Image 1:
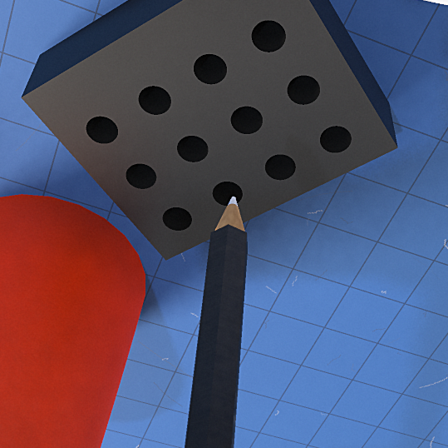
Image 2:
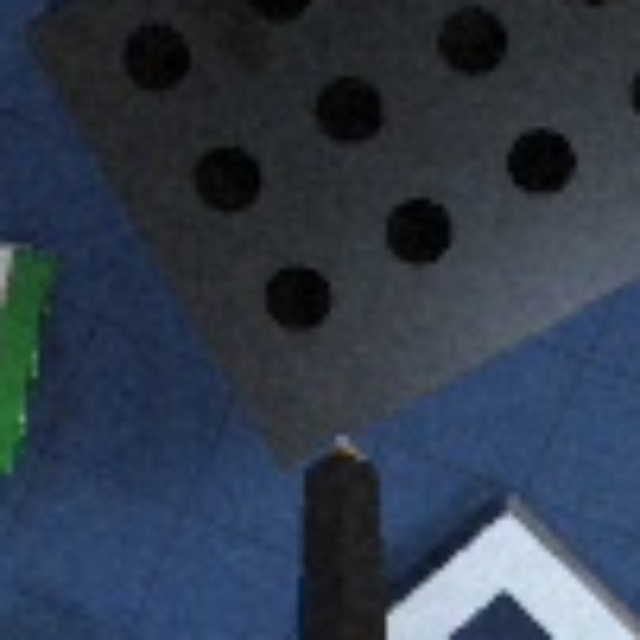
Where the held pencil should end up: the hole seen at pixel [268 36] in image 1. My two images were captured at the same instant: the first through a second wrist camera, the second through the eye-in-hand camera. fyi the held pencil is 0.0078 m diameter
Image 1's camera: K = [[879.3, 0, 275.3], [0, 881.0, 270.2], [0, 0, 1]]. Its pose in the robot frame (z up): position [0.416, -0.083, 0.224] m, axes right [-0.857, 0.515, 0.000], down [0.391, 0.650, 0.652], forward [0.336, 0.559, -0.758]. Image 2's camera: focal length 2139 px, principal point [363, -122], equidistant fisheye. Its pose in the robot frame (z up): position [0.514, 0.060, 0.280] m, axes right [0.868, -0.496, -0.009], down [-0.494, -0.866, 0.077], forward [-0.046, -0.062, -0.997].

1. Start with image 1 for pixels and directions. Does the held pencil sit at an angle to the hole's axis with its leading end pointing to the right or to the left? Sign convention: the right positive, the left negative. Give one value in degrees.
1
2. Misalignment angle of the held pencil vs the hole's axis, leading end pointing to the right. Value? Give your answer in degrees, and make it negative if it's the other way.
1
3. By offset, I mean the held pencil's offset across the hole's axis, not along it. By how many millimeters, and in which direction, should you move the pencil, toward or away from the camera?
4 mm toward the camera
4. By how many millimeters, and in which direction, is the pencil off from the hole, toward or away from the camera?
4 mm away from the camera
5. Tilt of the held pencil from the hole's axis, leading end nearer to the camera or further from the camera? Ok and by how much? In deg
0°
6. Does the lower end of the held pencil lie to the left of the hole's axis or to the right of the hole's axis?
Left
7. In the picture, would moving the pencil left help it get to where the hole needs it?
No
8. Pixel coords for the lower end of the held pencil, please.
[233, 198]
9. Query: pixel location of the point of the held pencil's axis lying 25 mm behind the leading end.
[225, 281]
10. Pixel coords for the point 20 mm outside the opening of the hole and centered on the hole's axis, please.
[268, 74]
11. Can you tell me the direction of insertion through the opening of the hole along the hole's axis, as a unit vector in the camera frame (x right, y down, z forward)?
[0.00, -0.65, 0.76]
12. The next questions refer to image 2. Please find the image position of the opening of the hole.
[297, 298]
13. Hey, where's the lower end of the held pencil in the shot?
[341, 439]
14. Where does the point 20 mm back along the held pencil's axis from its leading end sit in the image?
[341, 514]
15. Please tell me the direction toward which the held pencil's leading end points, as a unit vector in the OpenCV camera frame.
[-0.01, -0.08, 1.00]
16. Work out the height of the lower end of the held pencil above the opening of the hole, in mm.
64 mm
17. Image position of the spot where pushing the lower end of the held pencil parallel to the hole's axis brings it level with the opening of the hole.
[350, 271]
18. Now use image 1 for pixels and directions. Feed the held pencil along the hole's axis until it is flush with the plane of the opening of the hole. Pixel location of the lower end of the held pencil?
[242, 49]
